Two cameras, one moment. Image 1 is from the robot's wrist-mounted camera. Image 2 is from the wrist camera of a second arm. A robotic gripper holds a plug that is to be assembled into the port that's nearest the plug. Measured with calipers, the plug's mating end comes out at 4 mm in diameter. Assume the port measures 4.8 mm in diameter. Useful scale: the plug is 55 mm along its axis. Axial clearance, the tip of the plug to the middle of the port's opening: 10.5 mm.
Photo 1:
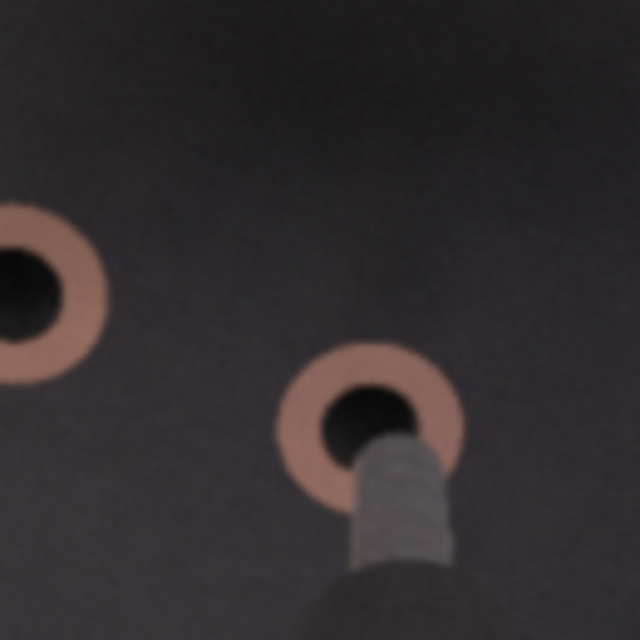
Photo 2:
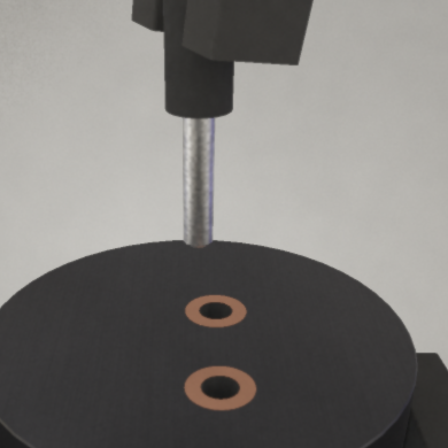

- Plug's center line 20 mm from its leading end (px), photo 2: [199, 92]
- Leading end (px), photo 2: [198, 243]
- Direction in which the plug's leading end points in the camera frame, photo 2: [0.00, 0.85, 0.53]

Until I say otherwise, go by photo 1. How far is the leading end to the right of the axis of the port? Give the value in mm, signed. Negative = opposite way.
1

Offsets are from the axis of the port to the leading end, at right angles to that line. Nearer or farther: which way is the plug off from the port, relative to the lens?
Nearer

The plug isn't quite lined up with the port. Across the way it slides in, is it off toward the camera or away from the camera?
toward
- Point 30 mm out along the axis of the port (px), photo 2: [220, 96]

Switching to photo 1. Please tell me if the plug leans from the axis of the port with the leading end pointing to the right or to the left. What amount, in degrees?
0°
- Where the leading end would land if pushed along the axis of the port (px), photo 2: [197, 310]
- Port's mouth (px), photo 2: [215, 310]
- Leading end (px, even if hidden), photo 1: [398, 471]
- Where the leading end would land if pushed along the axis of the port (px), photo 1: [394, 383]
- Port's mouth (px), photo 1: [370, 429]
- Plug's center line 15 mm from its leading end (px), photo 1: [404, 621]

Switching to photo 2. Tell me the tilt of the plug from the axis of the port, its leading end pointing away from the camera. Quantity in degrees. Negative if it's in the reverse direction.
0
